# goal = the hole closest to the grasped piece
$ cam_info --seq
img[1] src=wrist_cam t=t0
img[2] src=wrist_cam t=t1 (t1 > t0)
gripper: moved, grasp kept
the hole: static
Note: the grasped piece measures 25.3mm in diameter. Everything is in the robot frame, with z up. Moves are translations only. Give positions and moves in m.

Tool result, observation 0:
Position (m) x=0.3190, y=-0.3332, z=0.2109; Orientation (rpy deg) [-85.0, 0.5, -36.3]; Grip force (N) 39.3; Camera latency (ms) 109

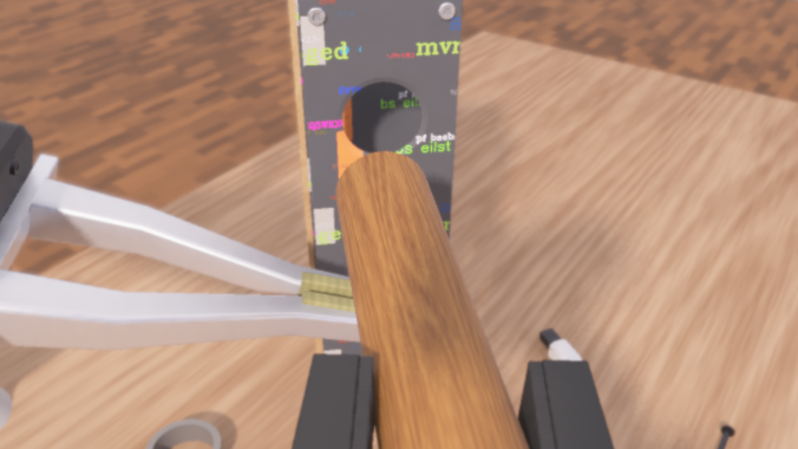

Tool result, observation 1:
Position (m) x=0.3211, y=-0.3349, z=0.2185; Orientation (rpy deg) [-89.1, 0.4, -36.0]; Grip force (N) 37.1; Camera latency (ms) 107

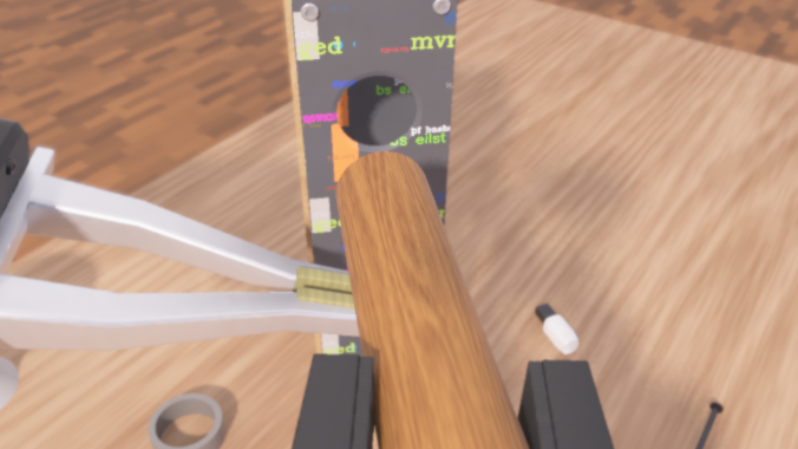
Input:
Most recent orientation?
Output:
[-89.1, 0.4, -36.0]
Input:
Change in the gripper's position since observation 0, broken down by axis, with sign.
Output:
x=0.0021, y=-0.0017, z=0.0076
